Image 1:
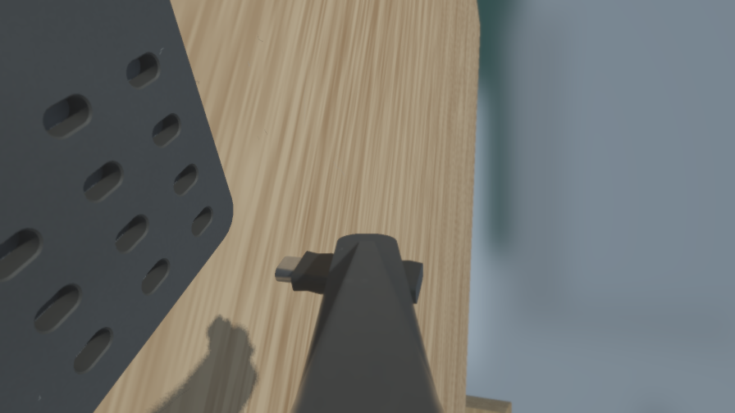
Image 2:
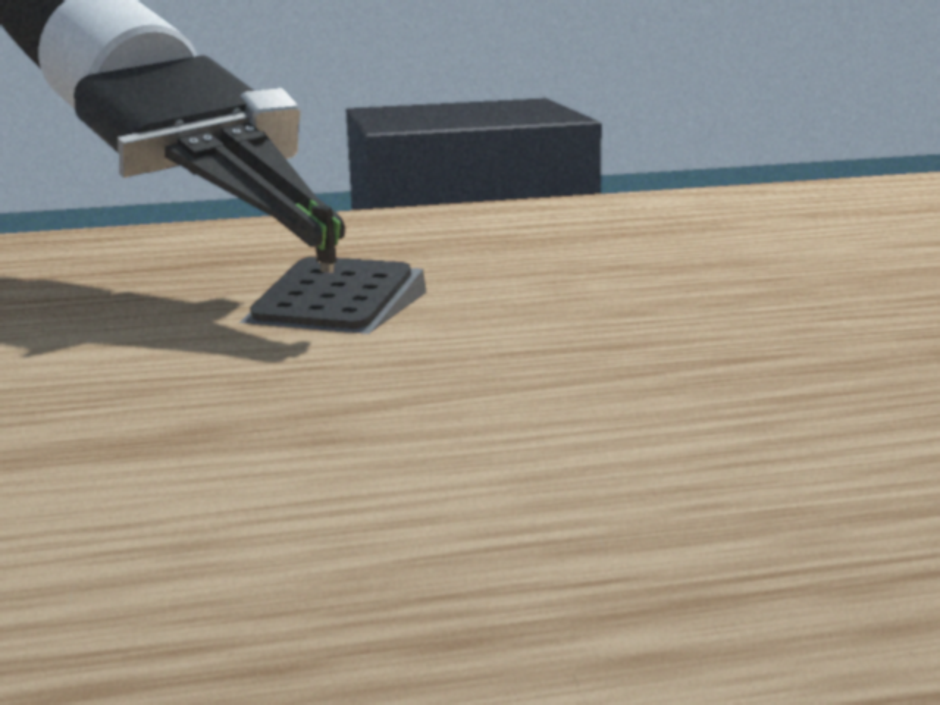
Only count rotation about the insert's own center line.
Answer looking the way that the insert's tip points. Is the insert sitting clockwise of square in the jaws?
no
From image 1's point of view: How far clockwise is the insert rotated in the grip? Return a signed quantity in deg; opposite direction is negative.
-19
